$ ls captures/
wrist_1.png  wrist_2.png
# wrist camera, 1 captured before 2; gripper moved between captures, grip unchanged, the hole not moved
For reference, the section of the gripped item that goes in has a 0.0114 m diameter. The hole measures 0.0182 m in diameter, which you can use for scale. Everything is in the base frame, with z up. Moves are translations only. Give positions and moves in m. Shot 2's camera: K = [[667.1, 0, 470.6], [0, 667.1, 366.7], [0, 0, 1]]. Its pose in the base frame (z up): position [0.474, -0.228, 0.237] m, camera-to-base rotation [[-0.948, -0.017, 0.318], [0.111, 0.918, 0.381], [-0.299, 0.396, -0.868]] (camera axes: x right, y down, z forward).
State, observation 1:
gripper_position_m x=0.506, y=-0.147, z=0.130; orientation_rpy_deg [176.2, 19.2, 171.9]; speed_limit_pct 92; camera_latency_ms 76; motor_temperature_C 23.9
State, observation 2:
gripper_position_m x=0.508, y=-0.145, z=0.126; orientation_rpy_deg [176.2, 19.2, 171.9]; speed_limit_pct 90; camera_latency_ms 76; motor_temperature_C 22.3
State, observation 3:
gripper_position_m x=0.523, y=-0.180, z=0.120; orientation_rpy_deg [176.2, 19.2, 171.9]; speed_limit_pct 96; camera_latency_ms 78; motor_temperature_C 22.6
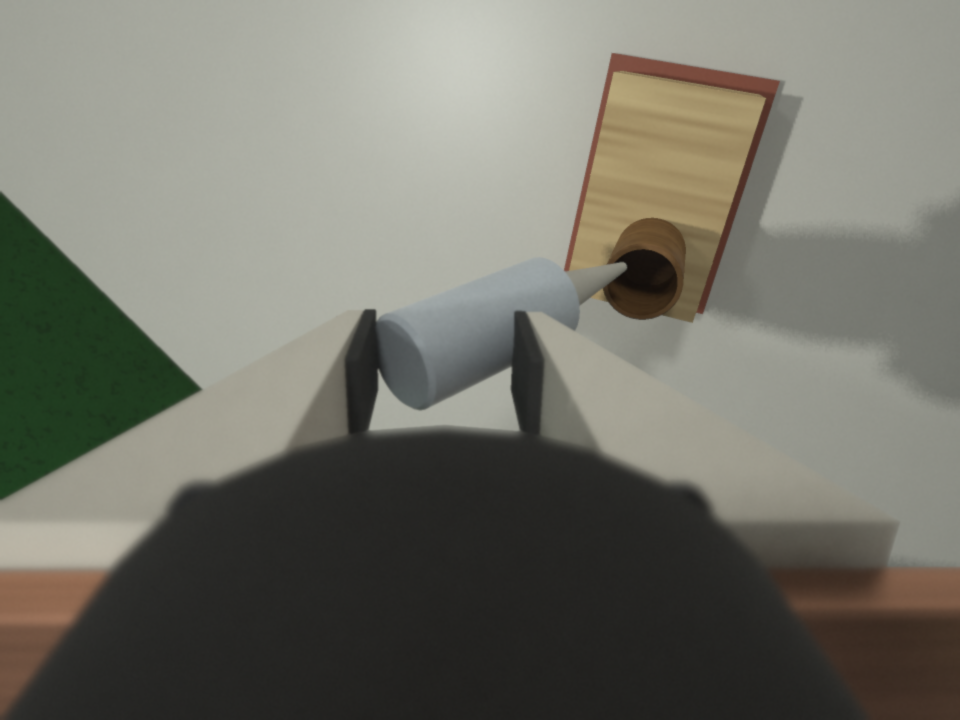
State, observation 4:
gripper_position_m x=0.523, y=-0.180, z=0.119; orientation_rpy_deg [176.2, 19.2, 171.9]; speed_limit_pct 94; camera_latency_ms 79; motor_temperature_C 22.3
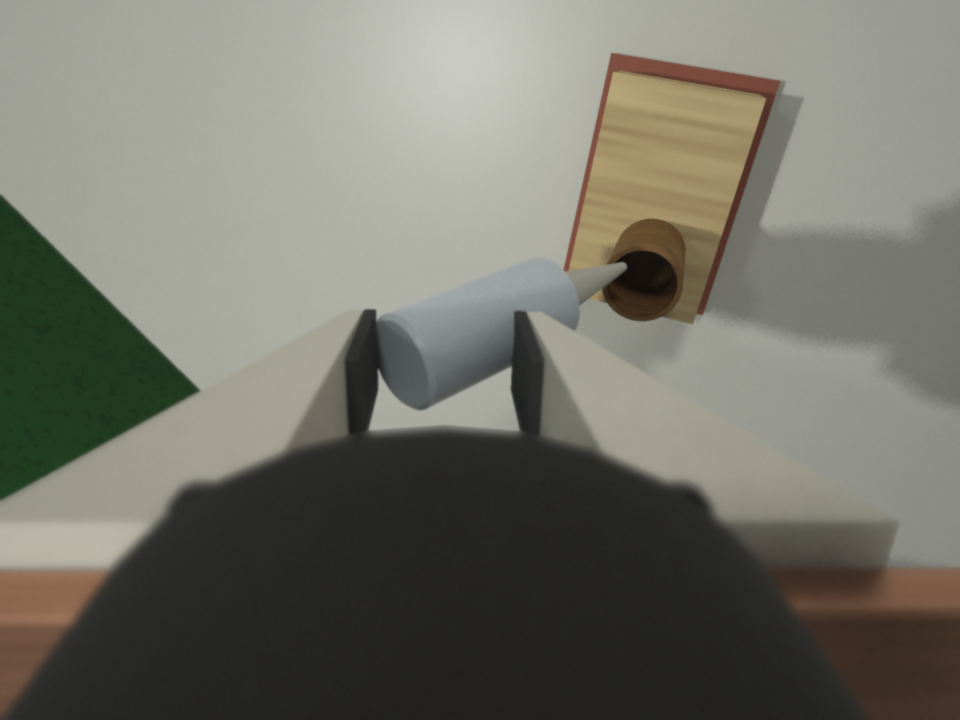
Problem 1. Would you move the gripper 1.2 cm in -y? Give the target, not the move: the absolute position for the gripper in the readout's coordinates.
x=0.523, y=-0.192, z=0.119
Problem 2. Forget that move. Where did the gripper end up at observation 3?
x=0.523, y=-0.180, z=0.120
